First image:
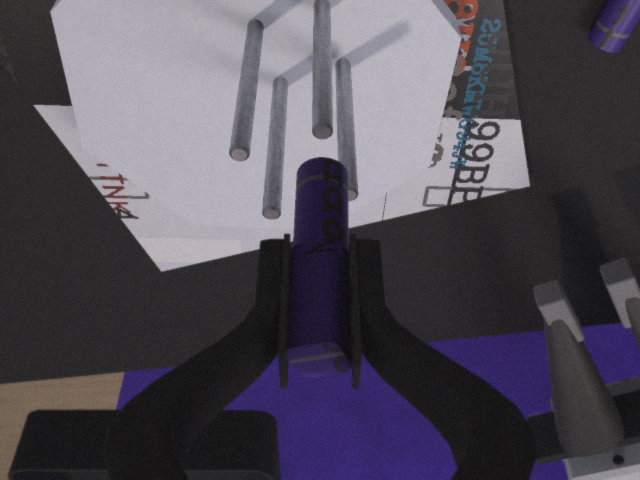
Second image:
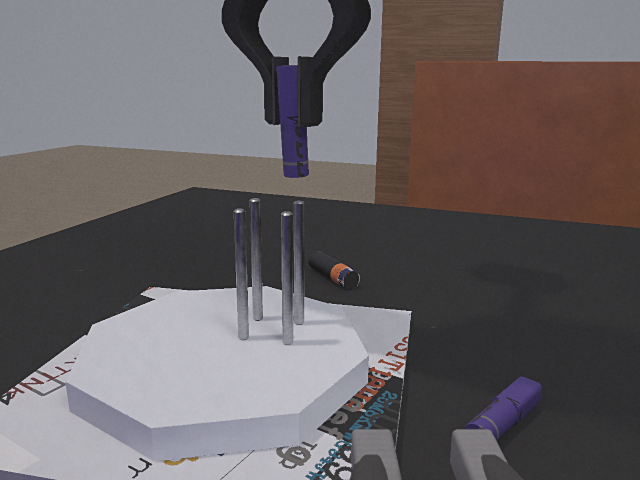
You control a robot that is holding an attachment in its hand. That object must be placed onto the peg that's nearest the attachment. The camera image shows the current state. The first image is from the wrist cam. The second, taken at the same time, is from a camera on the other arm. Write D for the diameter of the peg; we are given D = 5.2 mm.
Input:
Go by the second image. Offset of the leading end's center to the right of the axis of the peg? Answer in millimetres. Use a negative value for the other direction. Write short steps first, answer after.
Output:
Leading end at (296, 175), peg at (299, 201)
Gap along the axis ≈ 13.0 mm
Pushed straight on, it lands at (296, 202)
Its miss has a component of 2.7 px to the left
Scale that way ≈ 2.12 px/mm
Offset = 2.7 / 2.12 = 1.3 mm
Answer: -1.3
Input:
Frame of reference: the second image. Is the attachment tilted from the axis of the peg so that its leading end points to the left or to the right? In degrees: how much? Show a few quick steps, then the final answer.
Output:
Leading end at (296, 175)
30 mm back along its center line: (292, 109)
If it were straight, that would be at (296, 108)
The difference has a component of 3.4 px to the left
At about 2.24 px/mm, that's 3.4 / 2.24 = 1.5 mm
Its tail end leans asin(1.5 / 30) = 3° that way, so its leading end points to the right
Answer: Right, 3 degrees
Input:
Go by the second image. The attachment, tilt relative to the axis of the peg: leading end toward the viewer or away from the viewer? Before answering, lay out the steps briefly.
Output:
If it were straight, the attachment would be seen about 80° from end-on
It's seen about 77° from end-on
Its tail end leans 80 - 77 = 3° toward the viewer, so its leading end points away from the viewer
Answer: Away
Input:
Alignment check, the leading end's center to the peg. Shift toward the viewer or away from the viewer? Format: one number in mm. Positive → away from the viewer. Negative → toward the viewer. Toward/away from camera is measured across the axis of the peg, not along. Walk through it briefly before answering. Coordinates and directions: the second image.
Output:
The second image: leading end at (296, 175), peg at (299, 201)
The first image: leading end at (322, 174), peg at (322, 132)
Let g be the gap along the axis, d the offset away from the second image's camera, and s the offset to the right in the second image
s ≈ -1.3 mm
In the second image it looks 12.2 mm out along the axis: 0.97 g + 0.23 d = 12.2
In the first image it looks 9.6 mm out along the axis: 0.61 g - 0.67 d - 0.42 s = 9.6
Solving: g = 13.0 mm, d = -1.7 mm
Answer: 1.7
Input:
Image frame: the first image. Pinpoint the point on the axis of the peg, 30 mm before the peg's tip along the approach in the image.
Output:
(322, 220)
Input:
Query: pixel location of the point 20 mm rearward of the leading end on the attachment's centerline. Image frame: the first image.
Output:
(321, 241)
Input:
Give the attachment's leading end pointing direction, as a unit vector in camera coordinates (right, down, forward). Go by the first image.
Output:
[0.02, -0.77, 0.64]
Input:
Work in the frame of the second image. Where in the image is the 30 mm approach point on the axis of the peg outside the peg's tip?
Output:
(298, 137)
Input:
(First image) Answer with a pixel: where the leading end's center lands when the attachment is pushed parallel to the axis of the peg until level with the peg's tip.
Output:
(322, 139)
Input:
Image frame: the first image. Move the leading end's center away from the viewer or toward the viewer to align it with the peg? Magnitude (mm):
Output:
Toward, 2.2 mm
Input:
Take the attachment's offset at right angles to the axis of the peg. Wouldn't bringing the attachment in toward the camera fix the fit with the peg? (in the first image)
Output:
Yes
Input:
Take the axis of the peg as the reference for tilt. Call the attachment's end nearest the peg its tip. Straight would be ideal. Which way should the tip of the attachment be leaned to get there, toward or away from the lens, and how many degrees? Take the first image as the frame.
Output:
Away from the lens, 4°
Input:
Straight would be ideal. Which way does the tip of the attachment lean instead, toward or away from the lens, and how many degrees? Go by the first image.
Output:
Toward the lens, 4°
